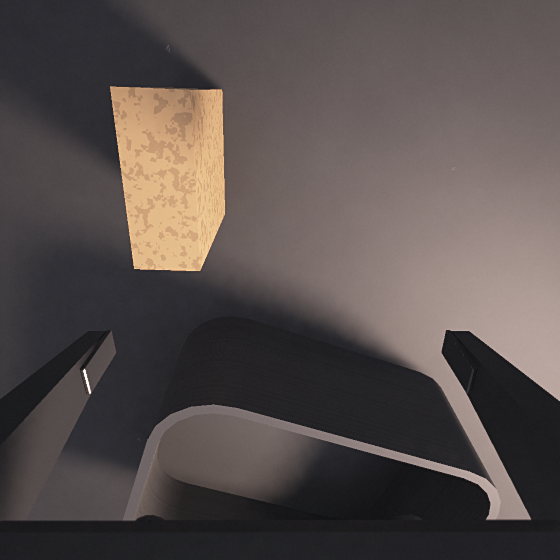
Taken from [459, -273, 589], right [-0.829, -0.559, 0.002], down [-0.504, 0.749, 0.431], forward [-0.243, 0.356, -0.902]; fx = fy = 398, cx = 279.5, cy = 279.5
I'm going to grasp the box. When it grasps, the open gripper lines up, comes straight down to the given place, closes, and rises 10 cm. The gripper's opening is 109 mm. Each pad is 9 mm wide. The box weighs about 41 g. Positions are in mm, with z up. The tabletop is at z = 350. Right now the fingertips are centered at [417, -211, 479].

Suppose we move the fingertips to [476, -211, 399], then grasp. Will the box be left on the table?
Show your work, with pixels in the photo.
Open fingertips: [61, 187] and [291, 187]
Their height above the table: 49 mm
Way in: clear.
The fingers overlap it by 37 mm from their tips.
Width at the pads: 27 mm
Once gripped, the pads press on it head-on.
Weight: about 41 g
Center of mass: [183, 168], 8 mm horizontally from the middle of where it's gripped
The pads can hold that.
Answer: No.

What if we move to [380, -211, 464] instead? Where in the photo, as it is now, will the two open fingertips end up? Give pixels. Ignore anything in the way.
[218, 363] and [498, 363]

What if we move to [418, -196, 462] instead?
[111, 341] and [397, 341]

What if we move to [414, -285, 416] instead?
[252, 129] and [519, 130]

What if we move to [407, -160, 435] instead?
[125, 371] and [351, 371]

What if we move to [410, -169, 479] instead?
[85, 426] and [377, 426]

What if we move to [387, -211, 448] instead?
[208, 332] and [468, 332]

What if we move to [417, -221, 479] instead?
[127, 318] and [466, 318]

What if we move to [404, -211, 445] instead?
[174, 310] and [436, 310]
